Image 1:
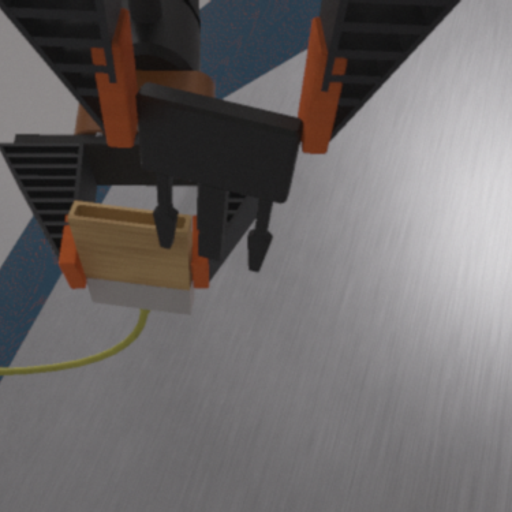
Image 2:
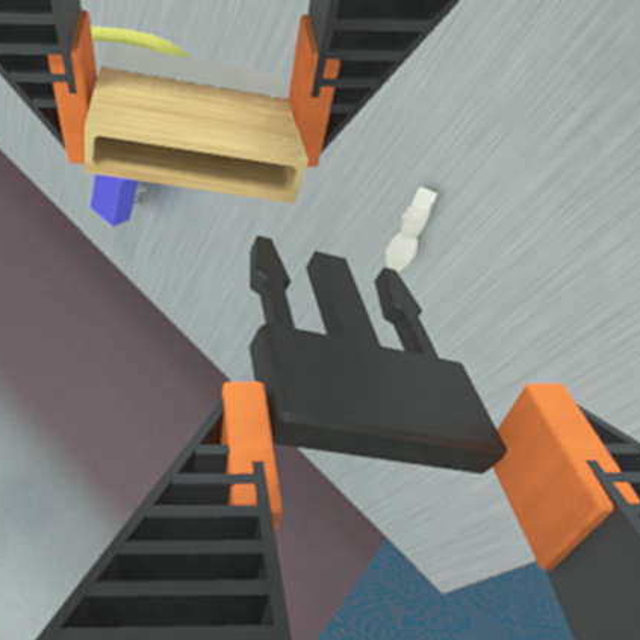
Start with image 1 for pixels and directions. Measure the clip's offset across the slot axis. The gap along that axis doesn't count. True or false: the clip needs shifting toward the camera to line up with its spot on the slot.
False
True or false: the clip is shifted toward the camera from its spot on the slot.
True
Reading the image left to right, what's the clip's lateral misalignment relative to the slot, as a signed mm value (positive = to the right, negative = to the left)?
+25.2 mm
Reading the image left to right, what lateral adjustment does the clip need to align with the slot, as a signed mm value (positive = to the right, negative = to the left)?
-25.2 mm
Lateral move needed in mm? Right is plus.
-25.2 mm
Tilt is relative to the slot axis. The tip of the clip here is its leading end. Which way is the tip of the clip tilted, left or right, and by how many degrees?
Left, 2 degrees
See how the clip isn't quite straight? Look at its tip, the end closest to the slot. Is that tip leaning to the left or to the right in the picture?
Left
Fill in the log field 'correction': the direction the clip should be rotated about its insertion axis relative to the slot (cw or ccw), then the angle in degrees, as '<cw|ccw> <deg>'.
ccw 8
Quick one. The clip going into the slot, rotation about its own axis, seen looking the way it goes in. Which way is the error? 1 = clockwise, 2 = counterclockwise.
1
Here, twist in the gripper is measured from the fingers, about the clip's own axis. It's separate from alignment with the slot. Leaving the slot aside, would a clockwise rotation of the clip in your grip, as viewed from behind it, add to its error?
Yes
